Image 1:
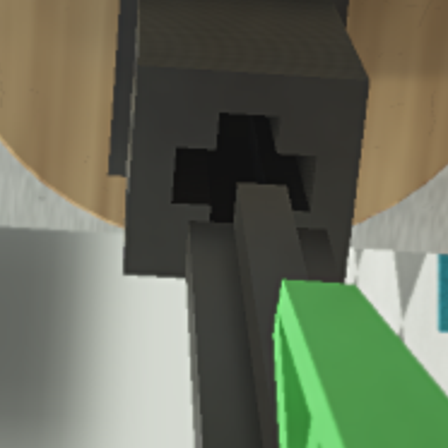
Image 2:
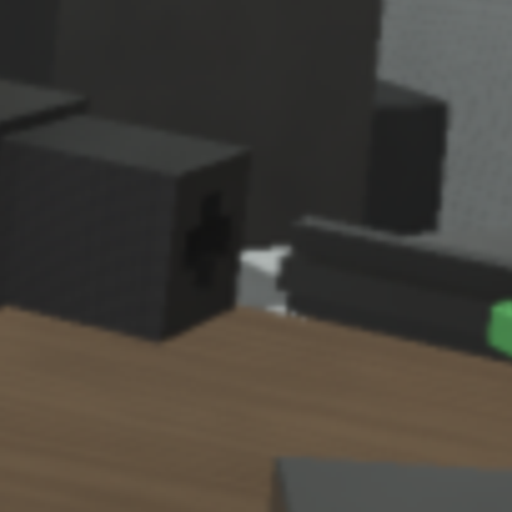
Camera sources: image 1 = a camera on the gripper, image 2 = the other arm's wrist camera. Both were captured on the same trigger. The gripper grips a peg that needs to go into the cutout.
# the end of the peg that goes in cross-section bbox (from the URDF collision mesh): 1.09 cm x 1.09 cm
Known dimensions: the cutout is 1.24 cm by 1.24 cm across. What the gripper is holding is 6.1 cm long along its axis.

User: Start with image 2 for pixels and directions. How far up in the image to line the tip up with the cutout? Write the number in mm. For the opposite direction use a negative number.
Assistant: 0.1
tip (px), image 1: [255, 247]
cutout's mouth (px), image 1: [243, 179]
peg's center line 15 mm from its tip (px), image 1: [272, 352]
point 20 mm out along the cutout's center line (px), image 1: [262, 295]
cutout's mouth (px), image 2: [207, 243]
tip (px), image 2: [296, 264]
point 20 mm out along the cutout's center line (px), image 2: [355, 276]
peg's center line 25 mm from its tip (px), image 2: [489, 306]
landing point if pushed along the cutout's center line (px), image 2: [207, 244]
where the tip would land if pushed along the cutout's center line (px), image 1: [244, 181]
